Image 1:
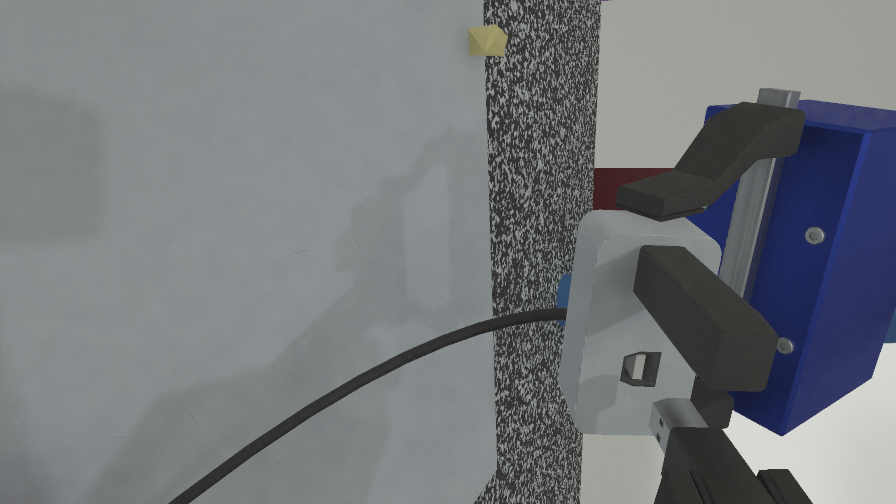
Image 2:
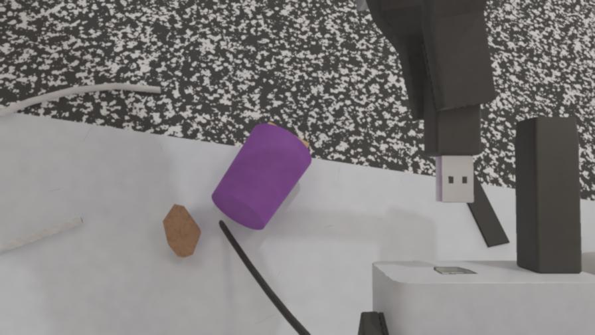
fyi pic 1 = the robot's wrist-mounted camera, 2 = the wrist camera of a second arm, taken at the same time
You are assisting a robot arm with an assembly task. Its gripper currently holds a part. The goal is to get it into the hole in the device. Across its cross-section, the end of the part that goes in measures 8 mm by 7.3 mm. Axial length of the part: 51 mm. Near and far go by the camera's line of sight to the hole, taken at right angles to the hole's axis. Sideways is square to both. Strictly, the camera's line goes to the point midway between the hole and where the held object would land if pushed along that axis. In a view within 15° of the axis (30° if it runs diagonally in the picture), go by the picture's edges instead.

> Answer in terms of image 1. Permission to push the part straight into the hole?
Yes. It's lined up and straight, so guide it straight in.
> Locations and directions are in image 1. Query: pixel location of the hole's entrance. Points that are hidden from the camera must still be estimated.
[640, 369]
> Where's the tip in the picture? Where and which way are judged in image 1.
[667, 413]
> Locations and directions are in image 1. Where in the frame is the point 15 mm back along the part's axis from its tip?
[696, 461]
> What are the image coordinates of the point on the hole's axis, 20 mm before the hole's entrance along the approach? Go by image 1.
[671, 421]
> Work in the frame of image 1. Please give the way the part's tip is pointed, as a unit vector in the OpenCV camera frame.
[-0.04, -0.35, 0.94]
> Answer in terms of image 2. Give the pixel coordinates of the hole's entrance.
[452, 270]
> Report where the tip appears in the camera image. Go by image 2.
[452, 202]
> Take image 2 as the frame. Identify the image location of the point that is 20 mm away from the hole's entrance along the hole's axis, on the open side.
[451, 192]
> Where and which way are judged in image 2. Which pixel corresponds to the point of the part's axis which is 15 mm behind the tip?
[451, 144]
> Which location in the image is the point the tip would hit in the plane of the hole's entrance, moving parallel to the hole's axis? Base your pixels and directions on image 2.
[452, 270]
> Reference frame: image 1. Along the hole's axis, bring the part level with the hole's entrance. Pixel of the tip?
[640, 369]
